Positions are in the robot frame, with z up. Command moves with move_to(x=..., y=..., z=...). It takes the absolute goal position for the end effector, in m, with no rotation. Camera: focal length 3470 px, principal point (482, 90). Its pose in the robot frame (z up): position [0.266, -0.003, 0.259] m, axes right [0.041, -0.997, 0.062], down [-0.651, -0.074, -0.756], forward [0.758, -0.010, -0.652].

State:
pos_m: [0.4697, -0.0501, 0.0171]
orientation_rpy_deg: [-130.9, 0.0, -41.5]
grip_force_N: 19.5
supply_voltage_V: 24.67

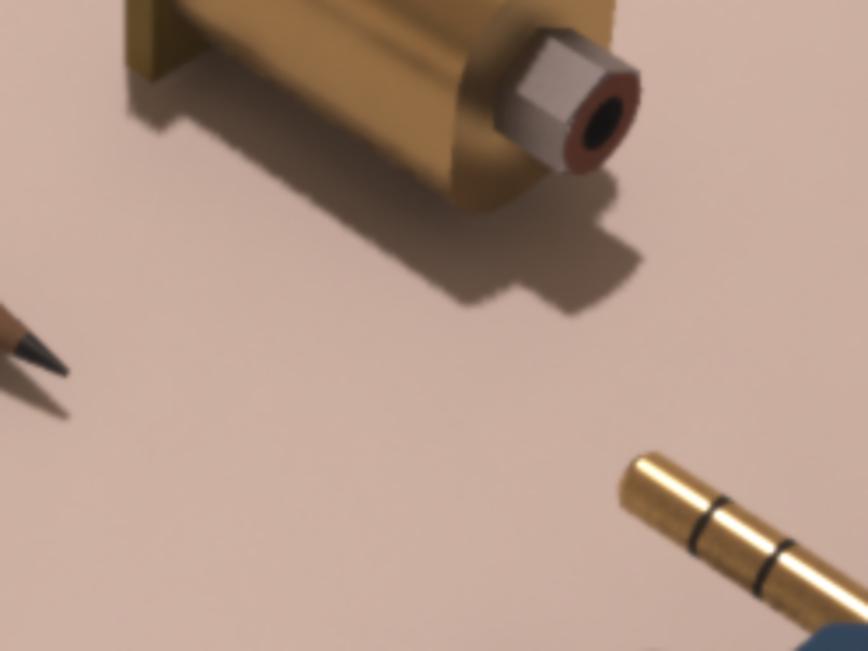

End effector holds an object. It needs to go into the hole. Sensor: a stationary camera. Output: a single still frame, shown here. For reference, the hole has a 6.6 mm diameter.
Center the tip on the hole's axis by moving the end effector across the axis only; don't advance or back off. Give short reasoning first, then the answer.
Now at [0.4697, -0.0501, 0.0171]
Move by [0.0287, -0.0239, -0.0015]
x: 0.4697 + 0.0287 = 0.4984
y: -0.0501 - 0.0239 = -0.0740
z: 0.0171 - 0.0015 = 0.0156
Final answer: move_to(x=0.4984, y=-0.0740, z=0.0156)
